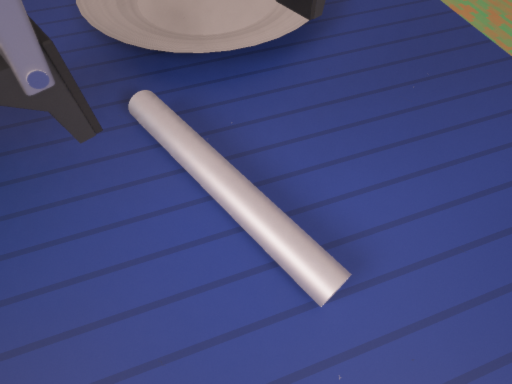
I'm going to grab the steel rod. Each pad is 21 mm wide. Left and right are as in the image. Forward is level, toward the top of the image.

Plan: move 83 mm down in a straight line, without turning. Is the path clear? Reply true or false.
true
